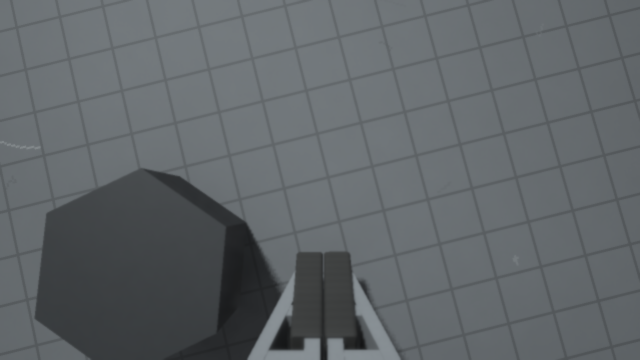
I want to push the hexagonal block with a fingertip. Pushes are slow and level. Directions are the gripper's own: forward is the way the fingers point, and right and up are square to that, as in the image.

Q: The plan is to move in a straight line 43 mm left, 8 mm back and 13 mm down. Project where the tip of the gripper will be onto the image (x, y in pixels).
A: (168, 329)

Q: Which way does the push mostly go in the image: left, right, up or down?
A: left

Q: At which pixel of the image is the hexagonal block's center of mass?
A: (153, 264)

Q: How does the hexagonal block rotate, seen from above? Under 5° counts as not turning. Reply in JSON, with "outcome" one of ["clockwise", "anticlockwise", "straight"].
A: {"outcome": "clockwise"}
